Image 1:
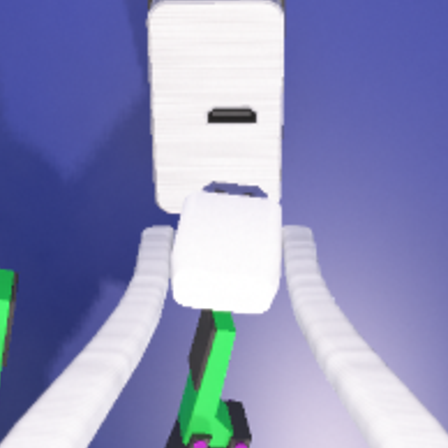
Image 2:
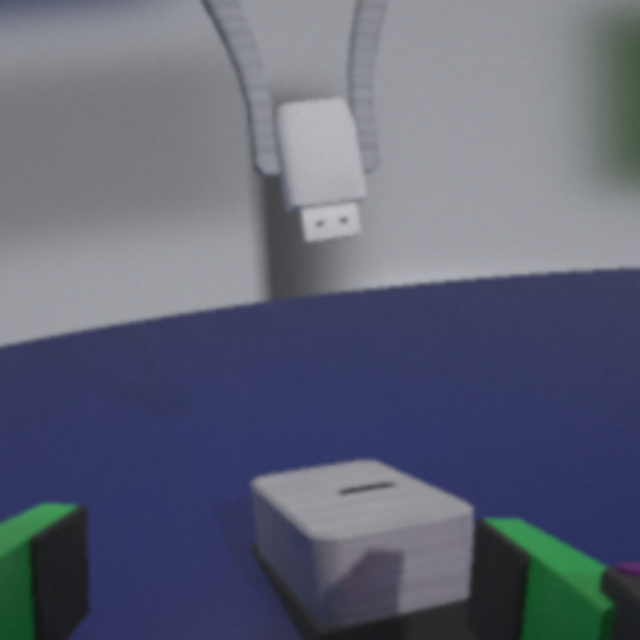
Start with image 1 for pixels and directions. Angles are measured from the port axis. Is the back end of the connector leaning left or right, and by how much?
Left, 4°

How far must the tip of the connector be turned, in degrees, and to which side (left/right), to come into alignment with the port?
4 degrees, left

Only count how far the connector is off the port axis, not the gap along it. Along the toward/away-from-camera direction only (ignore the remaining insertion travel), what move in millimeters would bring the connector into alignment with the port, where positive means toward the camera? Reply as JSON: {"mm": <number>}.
{"mm": -9}

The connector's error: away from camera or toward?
Toward the camera.

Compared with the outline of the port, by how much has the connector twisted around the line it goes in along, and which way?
Clockwise, 5°.
